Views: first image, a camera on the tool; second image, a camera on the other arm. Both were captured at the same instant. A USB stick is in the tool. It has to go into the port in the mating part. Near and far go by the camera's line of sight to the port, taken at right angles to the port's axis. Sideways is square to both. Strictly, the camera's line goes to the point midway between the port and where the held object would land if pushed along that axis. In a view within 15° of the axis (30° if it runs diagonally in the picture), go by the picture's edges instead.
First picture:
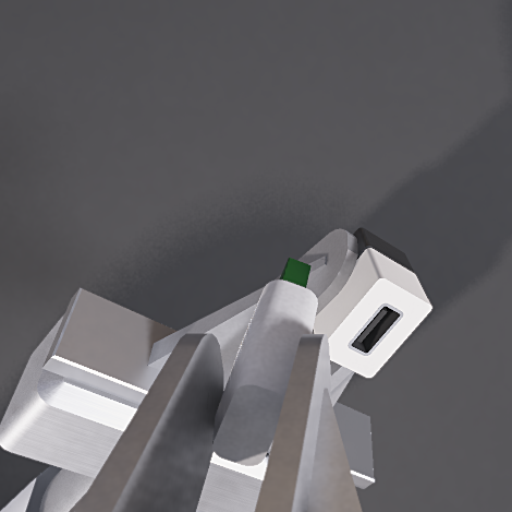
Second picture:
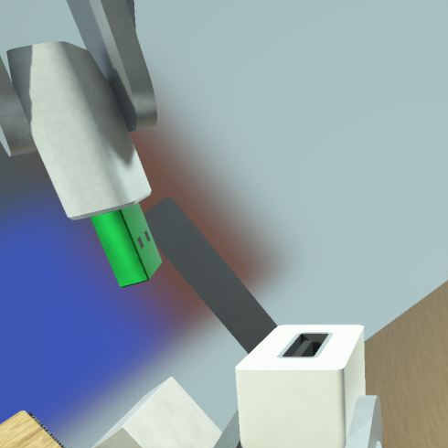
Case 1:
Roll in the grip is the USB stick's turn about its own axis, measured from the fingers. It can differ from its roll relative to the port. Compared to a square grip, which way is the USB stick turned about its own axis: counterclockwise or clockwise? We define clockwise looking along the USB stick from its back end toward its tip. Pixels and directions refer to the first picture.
clockwise
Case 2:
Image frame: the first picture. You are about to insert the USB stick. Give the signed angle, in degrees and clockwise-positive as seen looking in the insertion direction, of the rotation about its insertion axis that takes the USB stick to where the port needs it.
+16°
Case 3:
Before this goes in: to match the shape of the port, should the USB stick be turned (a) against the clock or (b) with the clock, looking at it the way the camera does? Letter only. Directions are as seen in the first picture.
b
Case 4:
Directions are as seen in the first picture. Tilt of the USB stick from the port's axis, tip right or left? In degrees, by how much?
right, 14 degrees
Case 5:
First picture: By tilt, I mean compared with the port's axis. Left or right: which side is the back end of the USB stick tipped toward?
Left
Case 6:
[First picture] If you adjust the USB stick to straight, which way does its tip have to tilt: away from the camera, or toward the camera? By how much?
Toward the camera, 4 degrees
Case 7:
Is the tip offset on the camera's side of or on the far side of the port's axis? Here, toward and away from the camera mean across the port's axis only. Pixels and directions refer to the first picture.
camera's side
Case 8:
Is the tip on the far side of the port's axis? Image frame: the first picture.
no
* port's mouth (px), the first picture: (375, 329)
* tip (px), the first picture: (289, 285)
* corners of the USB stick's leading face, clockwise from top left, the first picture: (289, 256), (311, 264), (290, 314), (267, 306)
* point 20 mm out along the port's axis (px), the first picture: (397, 391)
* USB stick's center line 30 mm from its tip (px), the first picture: (257, 398)
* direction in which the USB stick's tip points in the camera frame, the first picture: [0.01, -0.43, 0.90]
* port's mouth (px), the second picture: (307, 344)
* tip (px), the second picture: (142, 274)
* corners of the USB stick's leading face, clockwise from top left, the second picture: (136, 269), (163, 262), (149, 280), (119, 288)
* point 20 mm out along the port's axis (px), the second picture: (301, 222)
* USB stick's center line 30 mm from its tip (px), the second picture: (67, 91)
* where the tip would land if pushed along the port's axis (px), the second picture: (149, 335)
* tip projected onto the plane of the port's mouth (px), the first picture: (284, 256)
